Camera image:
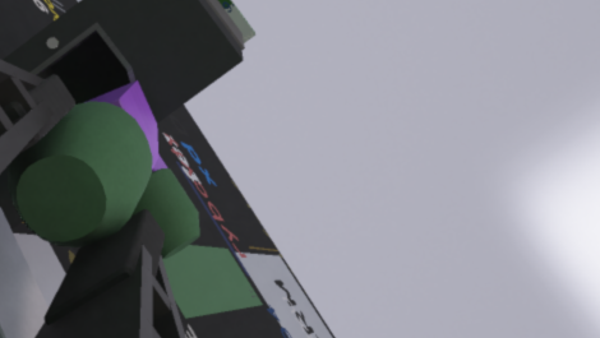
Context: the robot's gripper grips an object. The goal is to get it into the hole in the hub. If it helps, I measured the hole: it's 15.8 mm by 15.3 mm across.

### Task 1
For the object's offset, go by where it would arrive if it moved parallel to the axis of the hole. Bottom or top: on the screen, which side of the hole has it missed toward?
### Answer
bottom

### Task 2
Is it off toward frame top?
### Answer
No

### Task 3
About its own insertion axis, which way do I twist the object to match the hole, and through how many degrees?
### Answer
Counterclockwise, through 13 degrees.

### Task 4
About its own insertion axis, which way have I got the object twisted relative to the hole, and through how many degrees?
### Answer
Clockwise, through 13 degrees.

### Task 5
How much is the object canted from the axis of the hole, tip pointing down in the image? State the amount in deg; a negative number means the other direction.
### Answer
-1

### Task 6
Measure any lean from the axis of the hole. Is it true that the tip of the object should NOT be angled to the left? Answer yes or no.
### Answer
no

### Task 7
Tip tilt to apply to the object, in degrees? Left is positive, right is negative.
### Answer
+3°

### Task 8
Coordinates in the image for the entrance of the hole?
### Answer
(88, 88)

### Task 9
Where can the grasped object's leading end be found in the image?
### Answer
(116, 131)

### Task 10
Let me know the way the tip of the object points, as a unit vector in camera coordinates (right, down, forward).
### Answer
[0.04, -0.19, 0.98]

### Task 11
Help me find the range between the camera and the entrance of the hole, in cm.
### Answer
14.9 cm

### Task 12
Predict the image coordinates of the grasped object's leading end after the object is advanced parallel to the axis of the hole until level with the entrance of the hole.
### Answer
(117, 130)

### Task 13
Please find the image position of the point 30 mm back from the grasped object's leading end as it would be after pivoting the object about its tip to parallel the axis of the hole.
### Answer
(88, 176)

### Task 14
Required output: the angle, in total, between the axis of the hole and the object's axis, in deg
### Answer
3°
